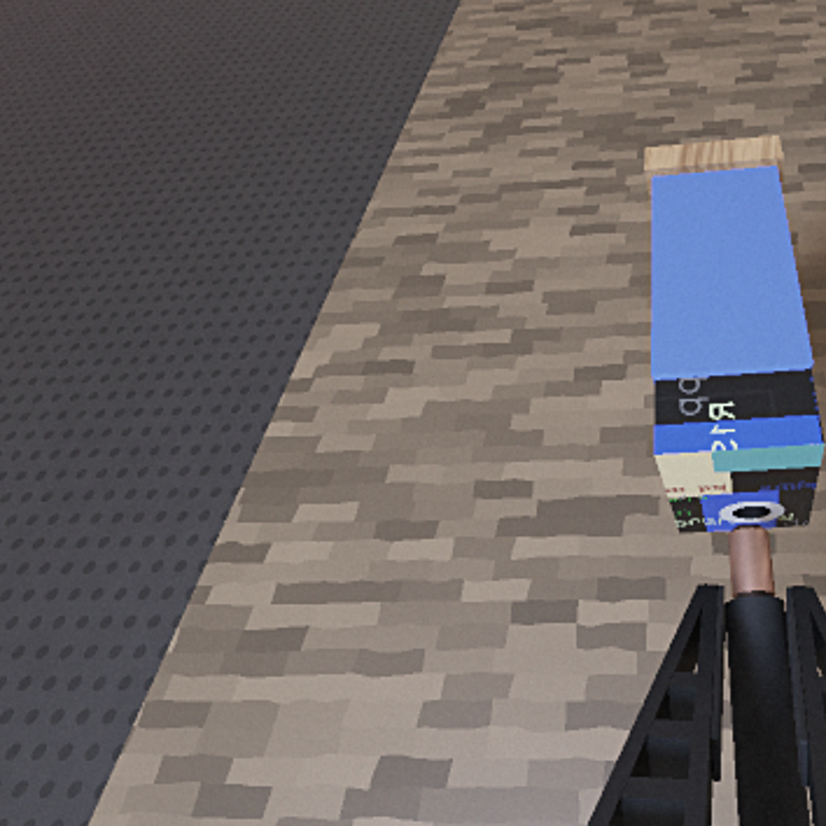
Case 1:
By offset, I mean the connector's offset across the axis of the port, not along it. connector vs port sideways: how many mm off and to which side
1.2 mm, left
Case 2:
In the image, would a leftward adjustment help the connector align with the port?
No
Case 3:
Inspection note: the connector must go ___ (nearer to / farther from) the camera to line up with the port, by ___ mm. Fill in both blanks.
Farther from, 9.5 mm
